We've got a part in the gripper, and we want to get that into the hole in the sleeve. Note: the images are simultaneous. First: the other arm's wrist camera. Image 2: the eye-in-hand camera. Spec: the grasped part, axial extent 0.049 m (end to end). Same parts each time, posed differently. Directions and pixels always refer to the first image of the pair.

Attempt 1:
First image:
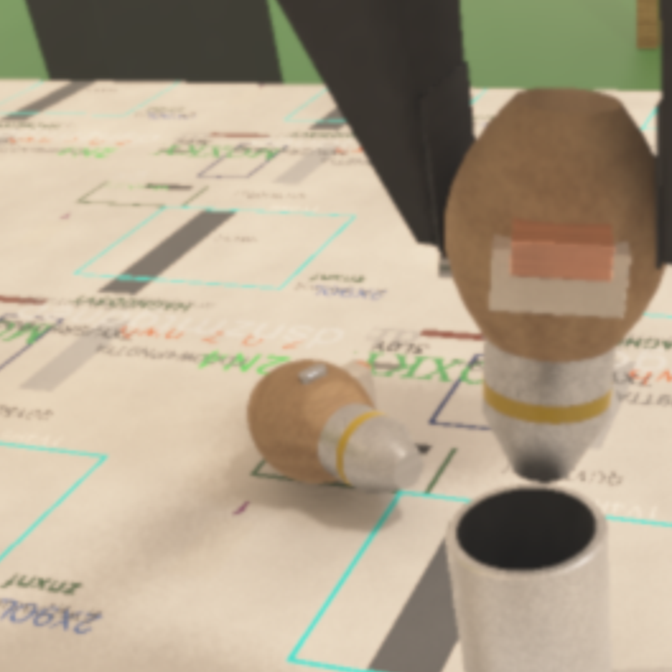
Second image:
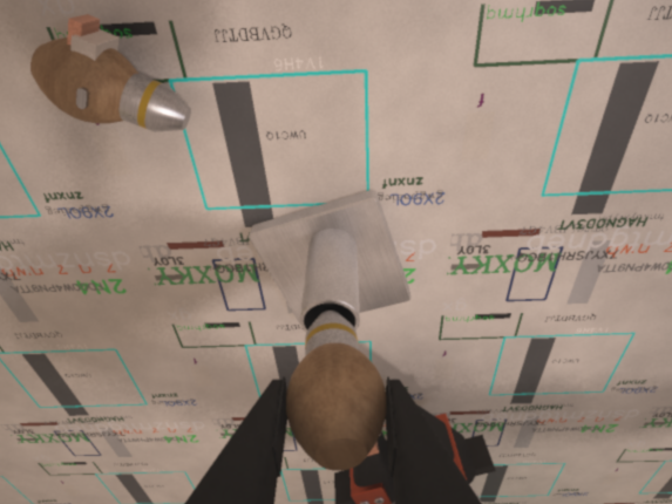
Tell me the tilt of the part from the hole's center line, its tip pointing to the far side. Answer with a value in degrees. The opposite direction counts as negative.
-4

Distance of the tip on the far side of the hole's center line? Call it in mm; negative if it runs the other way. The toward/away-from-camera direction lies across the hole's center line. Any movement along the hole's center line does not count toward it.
6.2

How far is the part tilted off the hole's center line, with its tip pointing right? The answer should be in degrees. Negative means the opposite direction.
-7

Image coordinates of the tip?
(541, 468)

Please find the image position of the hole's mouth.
(526, 527)

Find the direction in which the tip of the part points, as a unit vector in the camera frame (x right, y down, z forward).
[-0.05, 0.82, 0.57]

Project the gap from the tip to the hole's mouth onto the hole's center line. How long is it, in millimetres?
5.5 mm

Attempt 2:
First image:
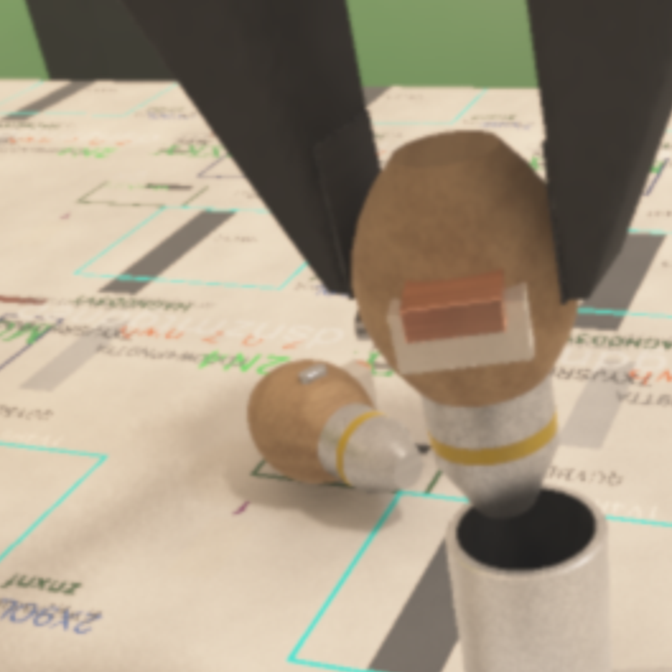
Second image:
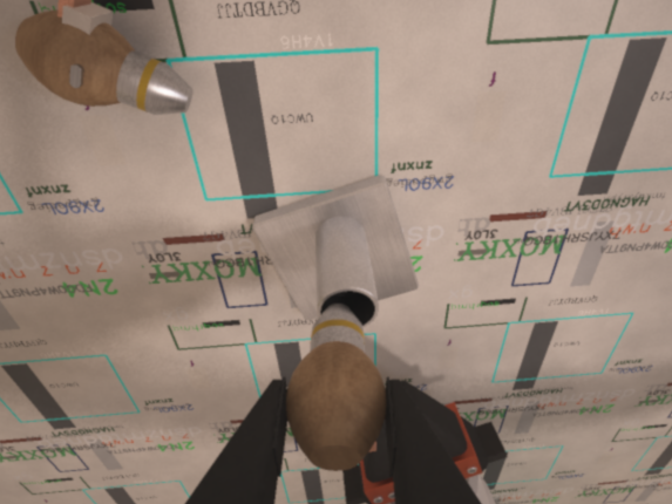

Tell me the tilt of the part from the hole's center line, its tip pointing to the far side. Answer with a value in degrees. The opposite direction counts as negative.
-2

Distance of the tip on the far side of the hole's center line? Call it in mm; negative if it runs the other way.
3.5

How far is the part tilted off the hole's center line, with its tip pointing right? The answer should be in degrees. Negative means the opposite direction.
4

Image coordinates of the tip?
(505, 501)

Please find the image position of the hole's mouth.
(526, 527)

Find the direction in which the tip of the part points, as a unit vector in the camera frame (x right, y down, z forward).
[0.14, 0.79, 0.60]

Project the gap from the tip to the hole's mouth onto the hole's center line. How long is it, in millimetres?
2.3 mm
